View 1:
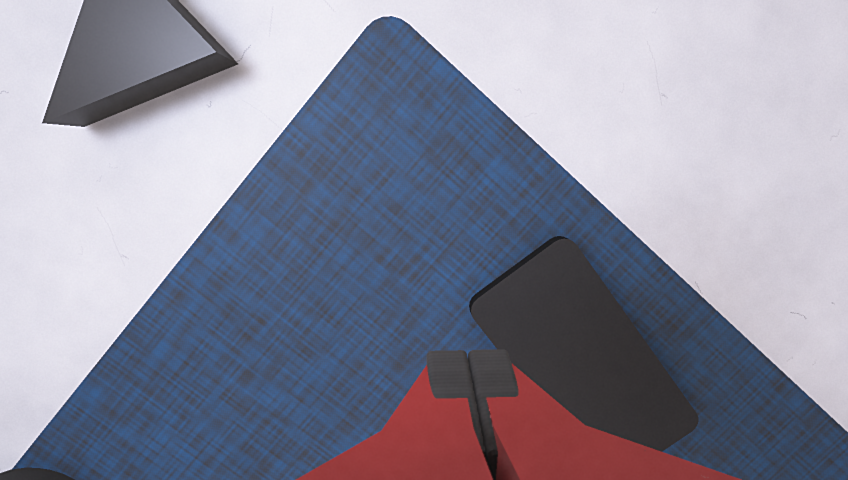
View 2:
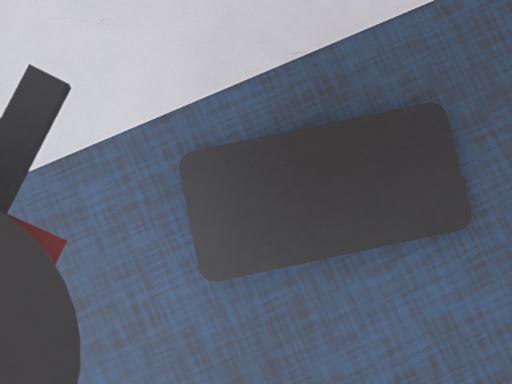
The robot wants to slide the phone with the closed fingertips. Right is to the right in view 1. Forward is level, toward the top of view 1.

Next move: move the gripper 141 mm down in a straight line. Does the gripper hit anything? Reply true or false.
false
